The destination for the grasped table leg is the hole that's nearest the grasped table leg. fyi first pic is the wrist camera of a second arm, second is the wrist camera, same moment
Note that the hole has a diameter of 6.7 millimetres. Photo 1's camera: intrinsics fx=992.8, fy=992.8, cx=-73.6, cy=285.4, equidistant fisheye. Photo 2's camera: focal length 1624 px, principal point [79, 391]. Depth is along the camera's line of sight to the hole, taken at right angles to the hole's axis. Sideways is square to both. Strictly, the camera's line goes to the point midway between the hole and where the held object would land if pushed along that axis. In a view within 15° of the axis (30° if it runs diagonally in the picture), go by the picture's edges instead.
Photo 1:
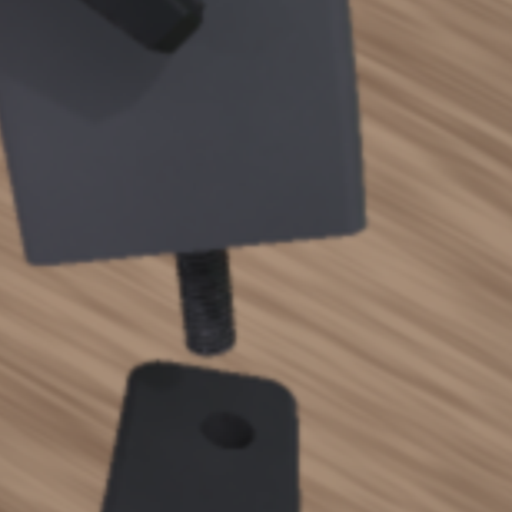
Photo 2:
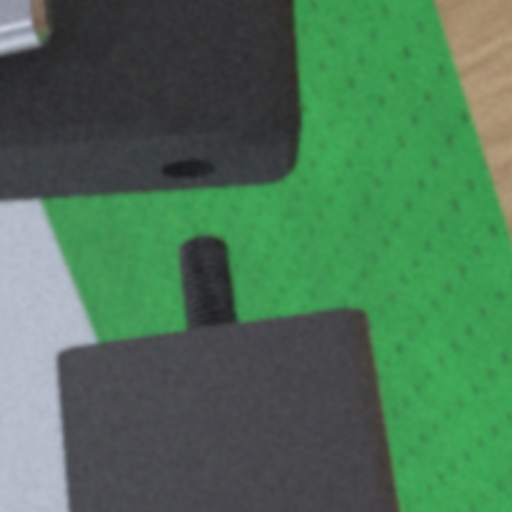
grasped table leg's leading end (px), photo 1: [211, 344]
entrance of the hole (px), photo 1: [227, 430]
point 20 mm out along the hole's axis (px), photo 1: [263, 289]
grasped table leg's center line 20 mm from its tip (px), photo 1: [192, 179]
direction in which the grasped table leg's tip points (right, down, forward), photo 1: [0.22, 0.88, 0.42]
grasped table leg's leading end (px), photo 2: [202, 247]
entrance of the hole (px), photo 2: [188, 169]
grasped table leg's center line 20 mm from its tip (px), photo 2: [221, 402]
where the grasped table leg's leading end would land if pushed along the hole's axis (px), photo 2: [197, 156]
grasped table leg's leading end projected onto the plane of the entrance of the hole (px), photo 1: [193, 418]
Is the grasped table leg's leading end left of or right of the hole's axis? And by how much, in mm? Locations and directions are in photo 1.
4 mm left
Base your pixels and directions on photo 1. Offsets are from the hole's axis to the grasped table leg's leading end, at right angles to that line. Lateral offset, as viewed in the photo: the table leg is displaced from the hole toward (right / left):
Left
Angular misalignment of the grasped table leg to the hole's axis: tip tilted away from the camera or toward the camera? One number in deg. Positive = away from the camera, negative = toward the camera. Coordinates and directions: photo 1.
-2
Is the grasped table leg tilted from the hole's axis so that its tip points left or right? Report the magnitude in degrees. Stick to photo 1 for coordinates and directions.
16° right
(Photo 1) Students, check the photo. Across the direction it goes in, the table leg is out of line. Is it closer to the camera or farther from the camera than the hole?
Farther
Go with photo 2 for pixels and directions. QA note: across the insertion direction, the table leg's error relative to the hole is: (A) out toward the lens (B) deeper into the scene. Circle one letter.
A
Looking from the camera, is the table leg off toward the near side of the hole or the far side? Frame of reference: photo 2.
Near side
